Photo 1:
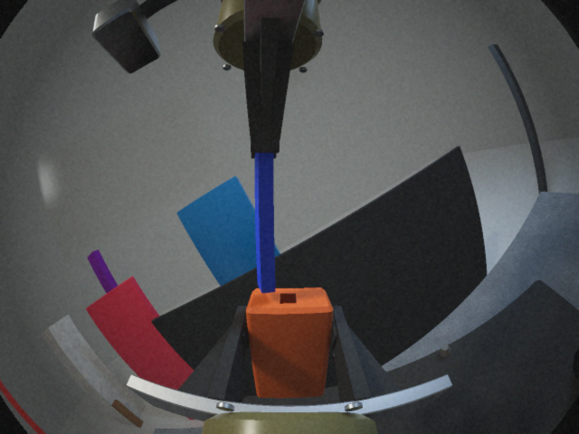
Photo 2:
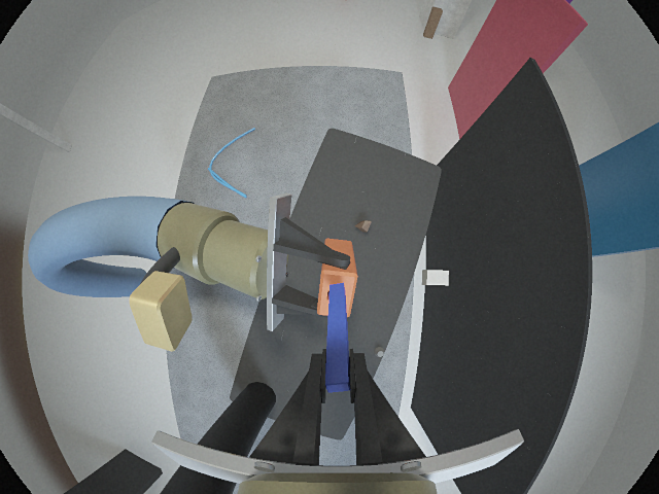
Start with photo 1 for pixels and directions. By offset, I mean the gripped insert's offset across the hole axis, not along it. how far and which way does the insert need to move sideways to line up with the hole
9.9 mm right
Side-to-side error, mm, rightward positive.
-9.9 mm
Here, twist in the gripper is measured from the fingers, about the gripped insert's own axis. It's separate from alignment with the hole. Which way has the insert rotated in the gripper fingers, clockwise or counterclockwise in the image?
Counterclockwise
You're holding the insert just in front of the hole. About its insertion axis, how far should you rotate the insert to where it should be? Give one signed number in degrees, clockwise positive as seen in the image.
+18°
